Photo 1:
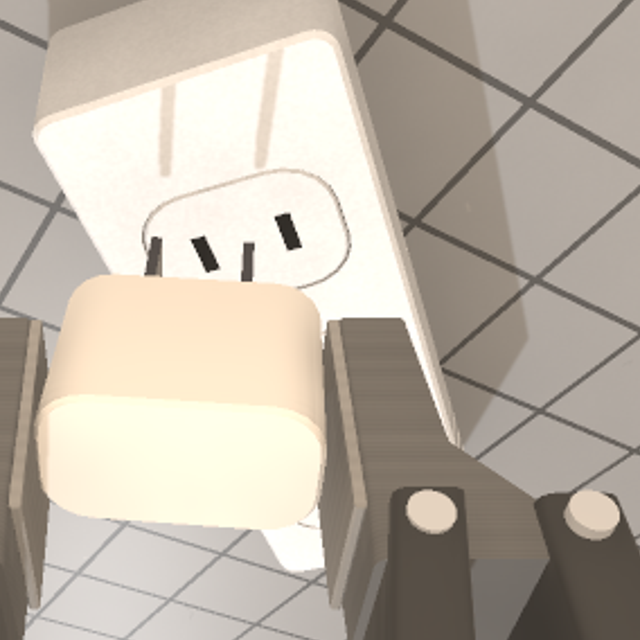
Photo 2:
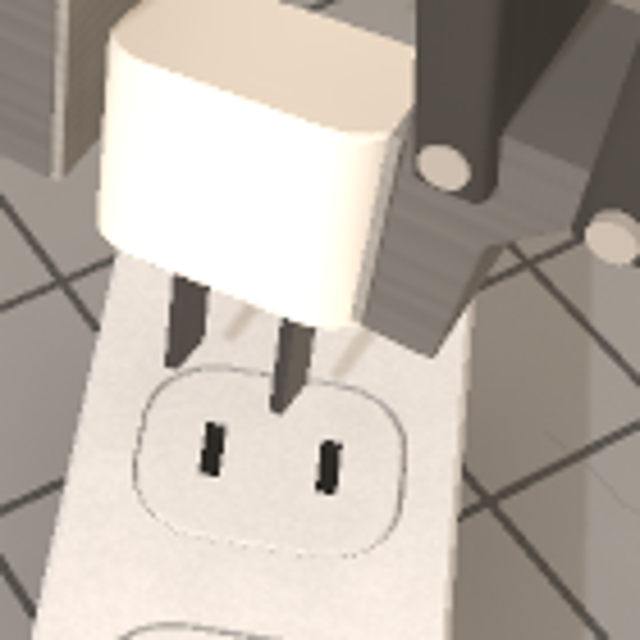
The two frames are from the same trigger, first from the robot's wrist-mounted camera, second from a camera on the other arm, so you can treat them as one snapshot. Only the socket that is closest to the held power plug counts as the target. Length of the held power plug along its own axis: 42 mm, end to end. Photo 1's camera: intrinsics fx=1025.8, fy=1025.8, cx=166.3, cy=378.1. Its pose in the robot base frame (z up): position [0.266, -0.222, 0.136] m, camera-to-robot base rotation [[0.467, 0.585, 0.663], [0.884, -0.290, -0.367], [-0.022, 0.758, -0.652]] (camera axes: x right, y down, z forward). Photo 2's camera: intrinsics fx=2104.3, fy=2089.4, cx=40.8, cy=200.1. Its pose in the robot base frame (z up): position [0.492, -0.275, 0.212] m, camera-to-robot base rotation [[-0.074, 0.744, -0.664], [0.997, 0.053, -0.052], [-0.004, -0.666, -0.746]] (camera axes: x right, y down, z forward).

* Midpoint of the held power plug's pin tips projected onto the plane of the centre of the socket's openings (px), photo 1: [202, 226]

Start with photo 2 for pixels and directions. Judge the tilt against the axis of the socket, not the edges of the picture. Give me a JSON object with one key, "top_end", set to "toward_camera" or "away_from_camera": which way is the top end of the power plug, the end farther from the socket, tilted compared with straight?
{"top_end": "away_from_camera"}

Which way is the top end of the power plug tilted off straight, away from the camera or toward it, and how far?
Away from the camera, 11 degrees
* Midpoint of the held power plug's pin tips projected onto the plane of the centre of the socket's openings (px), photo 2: [231, 412]
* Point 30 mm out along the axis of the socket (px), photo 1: [253, 401]

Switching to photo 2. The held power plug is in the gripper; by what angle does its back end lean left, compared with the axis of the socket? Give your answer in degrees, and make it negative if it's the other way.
0
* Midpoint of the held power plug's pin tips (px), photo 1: [202, 257]
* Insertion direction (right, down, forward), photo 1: [0.02, -0.76, 0.65]
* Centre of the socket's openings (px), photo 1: [246, 243]
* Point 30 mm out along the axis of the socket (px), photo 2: [294, 284]

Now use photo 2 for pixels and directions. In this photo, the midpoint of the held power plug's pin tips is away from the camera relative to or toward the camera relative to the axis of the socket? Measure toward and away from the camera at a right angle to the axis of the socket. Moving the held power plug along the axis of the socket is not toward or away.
Away
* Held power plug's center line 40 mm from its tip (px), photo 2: [271, 73]
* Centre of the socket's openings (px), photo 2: [270, 458]
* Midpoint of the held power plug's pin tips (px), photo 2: [235, 377]
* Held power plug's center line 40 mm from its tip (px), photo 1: [179, 453]

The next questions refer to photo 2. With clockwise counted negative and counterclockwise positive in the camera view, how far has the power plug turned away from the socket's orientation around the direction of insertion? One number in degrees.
-21°

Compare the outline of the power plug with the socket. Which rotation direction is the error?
Clockwise

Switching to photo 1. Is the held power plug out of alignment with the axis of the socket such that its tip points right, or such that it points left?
Right

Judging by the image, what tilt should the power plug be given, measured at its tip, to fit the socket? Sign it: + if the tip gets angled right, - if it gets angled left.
-3°
